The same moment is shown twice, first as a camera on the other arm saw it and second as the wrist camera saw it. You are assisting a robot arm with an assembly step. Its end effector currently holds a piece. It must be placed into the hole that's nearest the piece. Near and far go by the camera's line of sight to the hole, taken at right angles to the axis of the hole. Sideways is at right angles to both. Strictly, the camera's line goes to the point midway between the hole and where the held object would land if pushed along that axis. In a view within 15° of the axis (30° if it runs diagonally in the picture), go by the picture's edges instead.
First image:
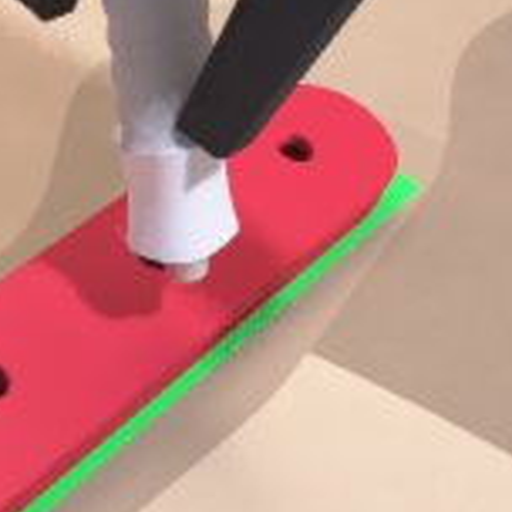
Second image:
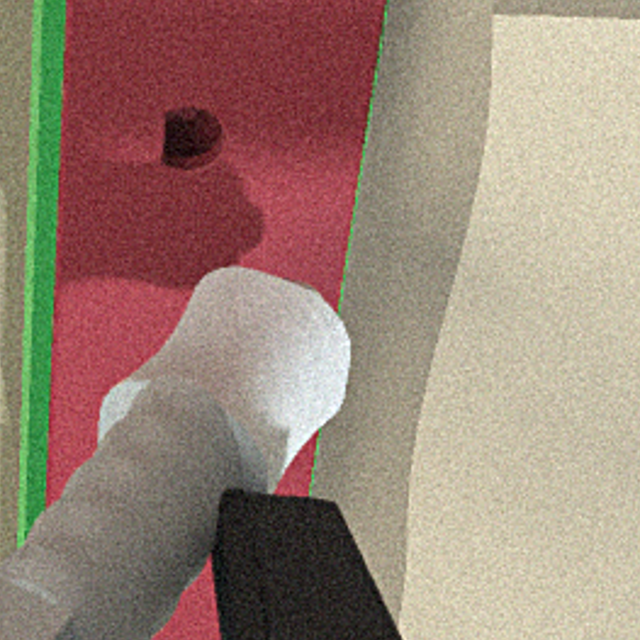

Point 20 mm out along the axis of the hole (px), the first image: (198, 161)
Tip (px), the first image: (186, 271)

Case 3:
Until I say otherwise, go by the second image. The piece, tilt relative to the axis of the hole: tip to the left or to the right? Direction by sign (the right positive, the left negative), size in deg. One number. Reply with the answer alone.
28

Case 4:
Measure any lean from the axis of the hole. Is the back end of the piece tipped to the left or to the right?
left
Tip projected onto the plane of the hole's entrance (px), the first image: (162, 319)

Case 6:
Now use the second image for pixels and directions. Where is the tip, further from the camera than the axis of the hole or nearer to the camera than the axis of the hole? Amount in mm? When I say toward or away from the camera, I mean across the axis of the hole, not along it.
Further, 11 mm
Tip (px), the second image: (295, 307)
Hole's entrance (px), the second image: (187, 140)
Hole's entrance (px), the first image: (156, 251)
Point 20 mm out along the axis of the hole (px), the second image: (205, 279)
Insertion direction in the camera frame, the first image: [-0.25, 0.58, 0.77]
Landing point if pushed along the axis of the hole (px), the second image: (279, 229)
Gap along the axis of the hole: 11 mm
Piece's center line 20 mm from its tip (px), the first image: (172, 141)

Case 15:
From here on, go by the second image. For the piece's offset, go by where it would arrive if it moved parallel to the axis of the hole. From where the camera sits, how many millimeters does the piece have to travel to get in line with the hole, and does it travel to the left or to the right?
7 mm, to the left

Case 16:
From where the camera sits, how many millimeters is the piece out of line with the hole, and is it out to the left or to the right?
7 mm, to the right
